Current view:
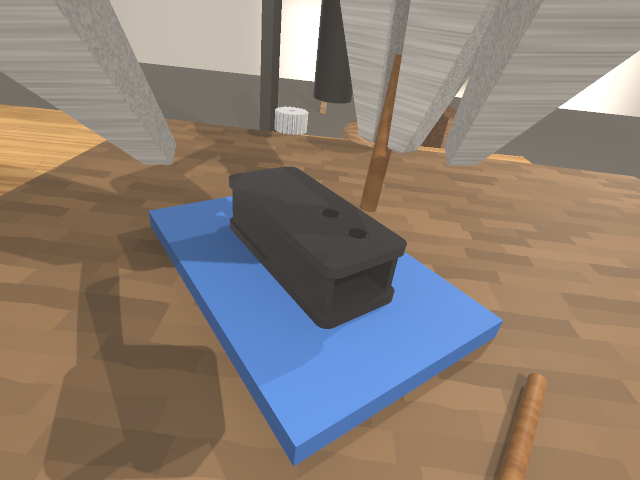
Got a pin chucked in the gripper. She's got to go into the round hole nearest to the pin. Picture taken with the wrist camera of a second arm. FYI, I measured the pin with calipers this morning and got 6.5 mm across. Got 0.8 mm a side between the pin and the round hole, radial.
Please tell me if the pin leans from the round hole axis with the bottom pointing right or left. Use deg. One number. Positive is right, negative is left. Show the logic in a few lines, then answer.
Bottom at (367, 208)
30 mm back along its center line: (387, 129)
If it were straight, that would be at (382, 128)
The difference has a component of 4.7 px right
At about 2.98 px/mm, that's 4.7 / 2.98 = 1.6 mm
Its top leans asin(1.6 / 30) = 3° that way, so its bottom points left
Answer: -3

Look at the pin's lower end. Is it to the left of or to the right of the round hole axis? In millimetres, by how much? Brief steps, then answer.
Bottom at (367, 208), round hole at (357, 232)
Gap along the axis ≈ 12.6 mm
Pushed straight in, it lands at (362, 236)
Its miss has a component of 5.7 px right
Scale that way ≈ 2.52 px/mm
Offset = 5.7 / 2.52 = 2.3 mm
Answer: Right, 2.3 mm

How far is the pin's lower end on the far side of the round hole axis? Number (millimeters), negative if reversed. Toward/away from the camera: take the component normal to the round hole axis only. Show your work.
Bottom at (367, 208), round hole at (357, 232)
Gap along the axis ≈ 12.6 mm
Pushed straight in, it lands at (362, 236)
Its miss has a component of 2.6 px to the near side
Scale that way ≈ 1.24 px/mm
Offset = 2.6 / 1.24 = 2.1 mm
Answer: -2.1

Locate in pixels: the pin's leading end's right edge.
(376, 210)

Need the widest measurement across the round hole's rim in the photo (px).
20 px

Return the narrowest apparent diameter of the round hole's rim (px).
10 px

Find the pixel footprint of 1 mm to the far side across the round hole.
1.2

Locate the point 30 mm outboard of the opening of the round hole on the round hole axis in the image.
(370, 161)

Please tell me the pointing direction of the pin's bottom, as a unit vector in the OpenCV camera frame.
[-0.16, 0.85, 0.50]

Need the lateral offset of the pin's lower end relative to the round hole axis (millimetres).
3.1 mm
